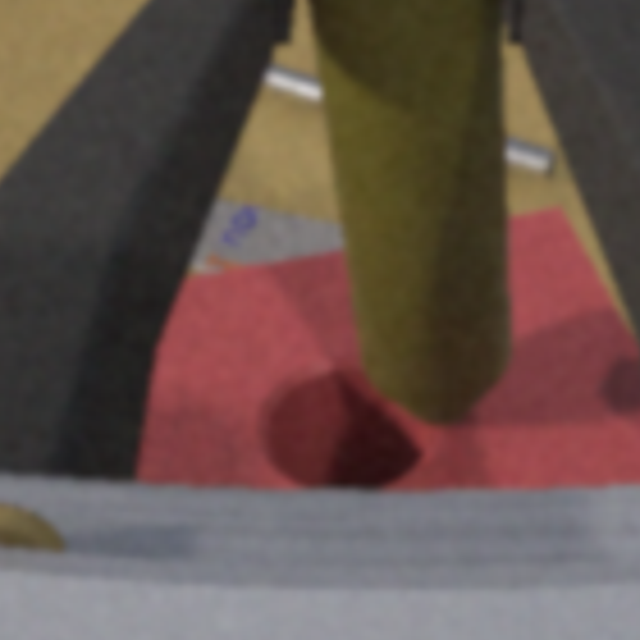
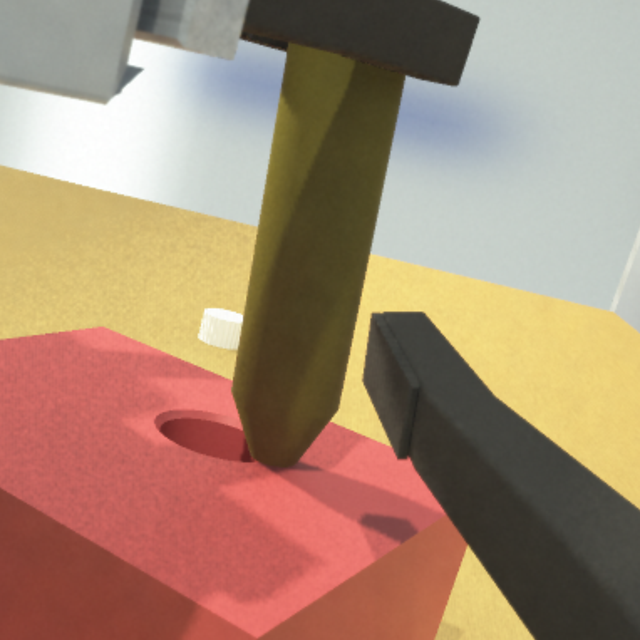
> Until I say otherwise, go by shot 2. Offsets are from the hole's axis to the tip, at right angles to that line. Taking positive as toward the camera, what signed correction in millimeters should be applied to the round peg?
-5.8 mm
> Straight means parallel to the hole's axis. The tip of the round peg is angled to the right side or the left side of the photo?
It is angled to the right side.
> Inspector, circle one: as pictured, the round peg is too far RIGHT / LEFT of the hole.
Right
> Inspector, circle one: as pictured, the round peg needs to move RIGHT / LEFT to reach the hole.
Left
